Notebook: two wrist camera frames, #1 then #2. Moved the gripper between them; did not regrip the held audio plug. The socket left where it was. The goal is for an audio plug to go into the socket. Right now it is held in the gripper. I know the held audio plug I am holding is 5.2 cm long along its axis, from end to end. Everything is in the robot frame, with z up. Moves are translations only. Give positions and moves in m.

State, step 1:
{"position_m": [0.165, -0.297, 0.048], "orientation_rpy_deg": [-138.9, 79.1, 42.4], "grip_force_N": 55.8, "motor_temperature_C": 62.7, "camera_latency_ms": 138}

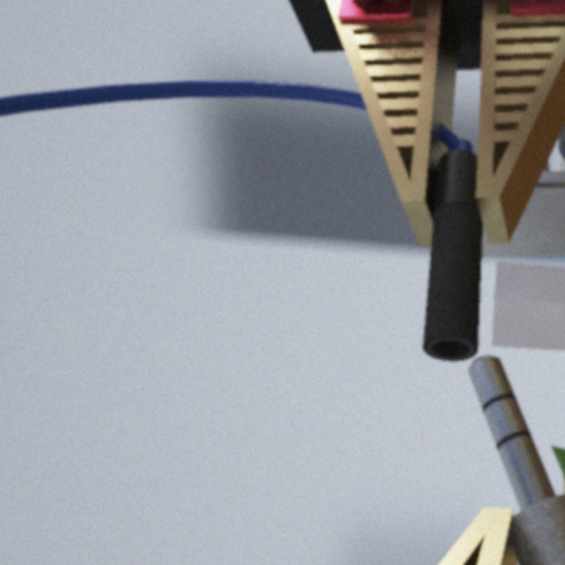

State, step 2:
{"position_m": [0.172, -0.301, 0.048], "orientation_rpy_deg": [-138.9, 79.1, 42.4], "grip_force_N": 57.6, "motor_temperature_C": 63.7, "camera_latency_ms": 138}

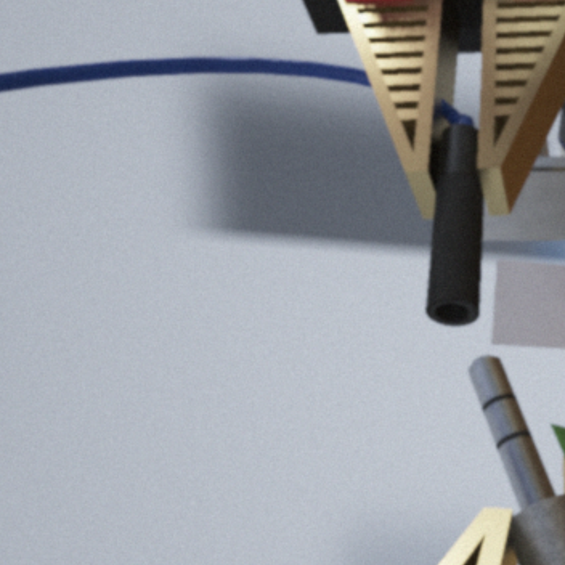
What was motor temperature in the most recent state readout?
63.7 C

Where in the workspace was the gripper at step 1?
[0.165, -0.297, 0.048]
